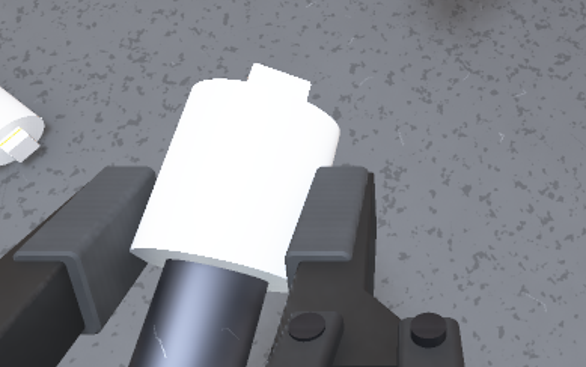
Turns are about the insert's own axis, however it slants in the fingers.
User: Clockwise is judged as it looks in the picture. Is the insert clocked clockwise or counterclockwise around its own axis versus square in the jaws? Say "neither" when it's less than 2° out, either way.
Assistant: clockwise
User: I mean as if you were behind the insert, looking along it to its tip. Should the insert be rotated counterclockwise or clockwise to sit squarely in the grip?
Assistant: counterclockwise
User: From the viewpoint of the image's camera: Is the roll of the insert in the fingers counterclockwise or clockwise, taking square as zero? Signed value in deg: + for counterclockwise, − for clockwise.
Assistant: -25.6
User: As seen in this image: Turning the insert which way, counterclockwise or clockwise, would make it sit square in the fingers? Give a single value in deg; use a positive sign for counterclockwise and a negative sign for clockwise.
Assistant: 25.6
